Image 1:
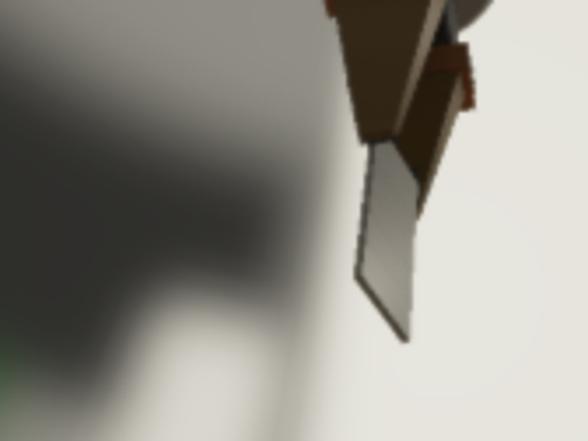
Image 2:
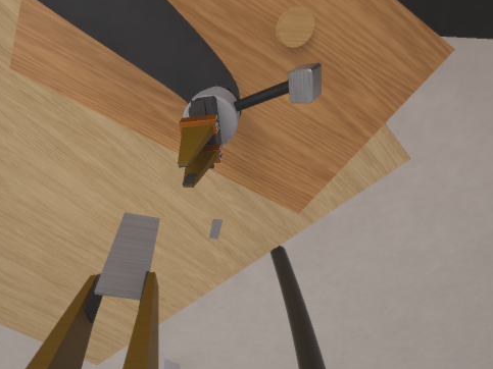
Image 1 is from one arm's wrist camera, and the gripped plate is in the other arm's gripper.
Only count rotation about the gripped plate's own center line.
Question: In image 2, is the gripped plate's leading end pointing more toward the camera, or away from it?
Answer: Away
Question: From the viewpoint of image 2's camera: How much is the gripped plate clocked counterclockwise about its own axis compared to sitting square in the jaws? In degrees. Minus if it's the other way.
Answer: -16
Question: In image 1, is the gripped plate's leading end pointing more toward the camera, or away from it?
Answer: Toward
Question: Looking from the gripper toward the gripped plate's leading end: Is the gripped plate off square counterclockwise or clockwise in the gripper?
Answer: Clockwise
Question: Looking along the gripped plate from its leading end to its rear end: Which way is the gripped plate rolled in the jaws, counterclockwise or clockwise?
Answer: Counterclockwise
